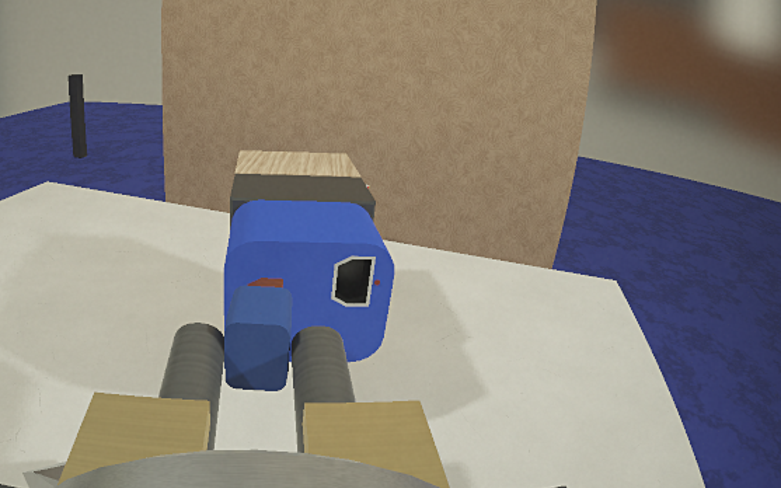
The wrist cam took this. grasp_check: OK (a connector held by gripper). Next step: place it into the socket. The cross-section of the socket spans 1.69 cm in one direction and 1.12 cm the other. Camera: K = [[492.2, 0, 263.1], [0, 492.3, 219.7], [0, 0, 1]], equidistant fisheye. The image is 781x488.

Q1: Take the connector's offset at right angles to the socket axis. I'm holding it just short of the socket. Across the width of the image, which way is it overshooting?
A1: To the left.
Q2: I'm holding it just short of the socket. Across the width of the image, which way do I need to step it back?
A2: To the right.
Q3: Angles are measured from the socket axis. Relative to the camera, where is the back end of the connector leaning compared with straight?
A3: Toward the camera
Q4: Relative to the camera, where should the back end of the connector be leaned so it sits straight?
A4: Away from the camera
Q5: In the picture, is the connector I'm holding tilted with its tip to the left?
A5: No
